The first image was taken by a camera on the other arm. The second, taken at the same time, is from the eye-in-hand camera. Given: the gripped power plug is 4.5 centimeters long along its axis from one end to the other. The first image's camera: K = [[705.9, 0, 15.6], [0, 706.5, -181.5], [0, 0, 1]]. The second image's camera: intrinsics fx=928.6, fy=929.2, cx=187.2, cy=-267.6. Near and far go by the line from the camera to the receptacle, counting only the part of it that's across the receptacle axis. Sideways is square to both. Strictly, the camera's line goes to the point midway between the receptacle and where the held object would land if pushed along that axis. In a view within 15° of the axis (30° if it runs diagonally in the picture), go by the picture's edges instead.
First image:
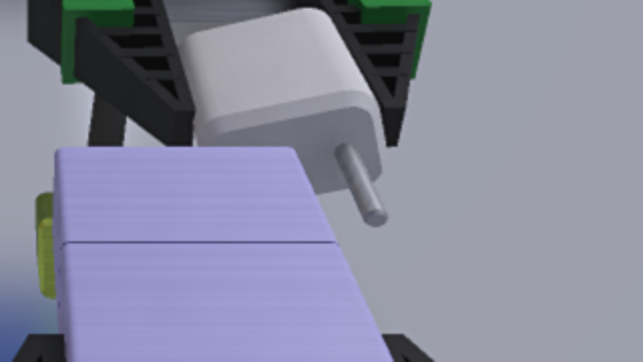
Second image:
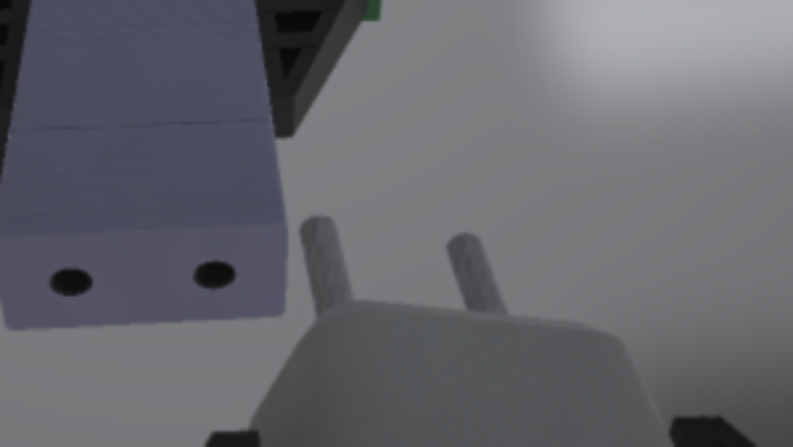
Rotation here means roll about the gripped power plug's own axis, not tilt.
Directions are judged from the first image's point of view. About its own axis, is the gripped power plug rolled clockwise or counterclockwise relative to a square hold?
counterclockwise
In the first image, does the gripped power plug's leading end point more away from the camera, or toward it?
toward
